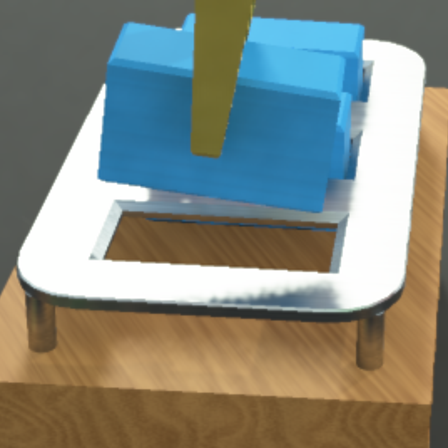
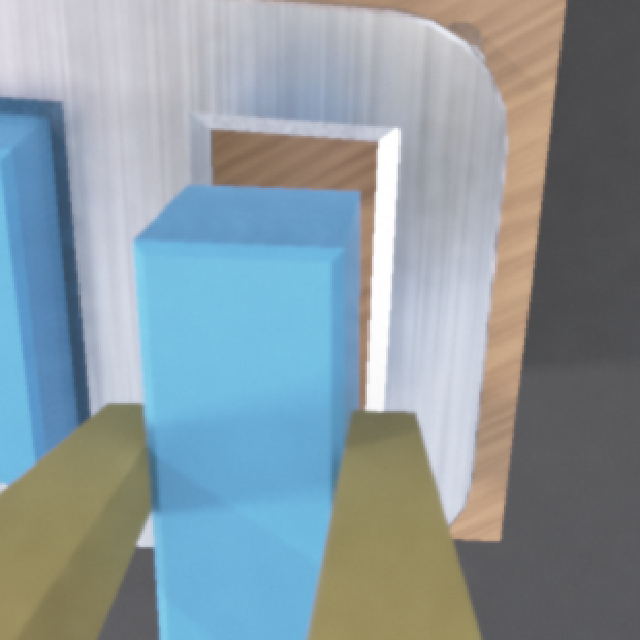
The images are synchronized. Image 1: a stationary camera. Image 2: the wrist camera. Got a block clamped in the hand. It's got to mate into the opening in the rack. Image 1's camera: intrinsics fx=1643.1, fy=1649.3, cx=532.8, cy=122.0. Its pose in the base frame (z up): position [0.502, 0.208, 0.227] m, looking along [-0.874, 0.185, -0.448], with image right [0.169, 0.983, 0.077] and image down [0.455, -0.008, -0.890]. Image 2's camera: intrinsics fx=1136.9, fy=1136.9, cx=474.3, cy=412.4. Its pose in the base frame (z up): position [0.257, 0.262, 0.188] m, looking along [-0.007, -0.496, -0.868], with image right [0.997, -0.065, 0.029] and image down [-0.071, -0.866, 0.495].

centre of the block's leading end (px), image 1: (215, 177)
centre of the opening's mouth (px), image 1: (223, 235)
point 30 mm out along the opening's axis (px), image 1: (222, 89)
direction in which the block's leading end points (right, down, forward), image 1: [-0.20, 0.88, 0.43]
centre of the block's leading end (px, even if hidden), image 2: (279, 372)
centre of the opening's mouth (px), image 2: (292, 313)
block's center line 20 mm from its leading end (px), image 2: (252, 449)
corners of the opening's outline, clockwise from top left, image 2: (207, 131), (379, 145), (363, 467), (216, 458)
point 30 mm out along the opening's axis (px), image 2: (256, 448)
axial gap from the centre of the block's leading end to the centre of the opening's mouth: 12.2 mm
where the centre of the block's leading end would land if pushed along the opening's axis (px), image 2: (292, 323)
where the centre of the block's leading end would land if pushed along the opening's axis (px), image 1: (216, 235)
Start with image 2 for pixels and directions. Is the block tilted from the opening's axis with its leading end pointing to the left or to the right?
right
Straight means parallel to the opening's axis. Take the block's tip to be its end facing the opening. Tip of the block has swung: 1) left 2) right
2
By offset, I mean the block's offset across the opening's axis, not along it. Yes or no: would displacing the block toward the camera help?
Yes
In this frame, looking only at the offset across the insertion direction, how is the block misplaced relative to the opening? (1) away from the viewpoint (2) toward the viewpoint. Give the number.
1
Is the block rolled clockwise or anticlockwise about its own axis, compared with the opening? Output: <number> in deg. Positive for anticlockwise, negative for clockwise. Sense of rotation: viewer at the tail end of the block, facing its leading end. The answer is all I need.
+2
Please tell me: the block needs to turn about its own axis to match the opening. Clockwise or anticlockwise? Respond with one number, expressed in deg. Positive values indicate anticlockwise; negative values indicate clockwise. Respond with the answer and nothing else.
-2
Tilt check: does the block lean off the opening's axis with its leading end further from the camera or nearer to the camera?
further
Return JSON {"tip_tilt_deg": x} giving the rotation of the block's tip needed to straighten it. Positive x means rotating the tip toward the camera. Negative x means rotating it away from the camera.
{"tip_tilt_deg": 7}
